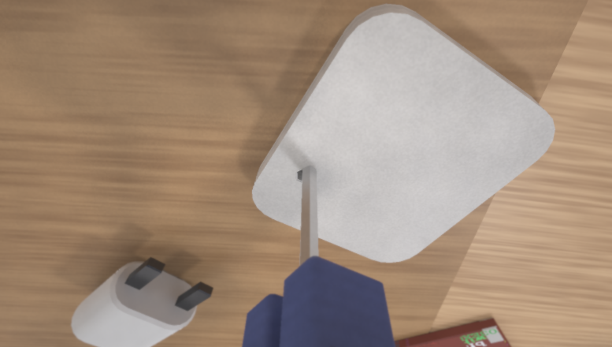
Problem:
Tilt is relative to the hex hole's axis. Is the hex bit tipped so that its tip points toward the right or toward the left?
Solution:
Its tip points toward the left.
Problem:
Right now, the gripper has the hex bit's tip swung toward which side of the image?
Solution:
Left
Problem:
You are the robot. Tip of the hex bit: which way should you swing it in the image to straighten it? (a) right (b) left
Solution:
a
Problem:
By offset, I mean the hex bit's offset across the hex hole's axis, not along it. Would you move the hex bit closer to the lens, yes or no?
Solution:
No
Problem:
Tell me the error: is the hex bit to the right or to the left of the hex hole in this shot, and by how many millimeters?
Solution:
To the right, 1.1 millimeters
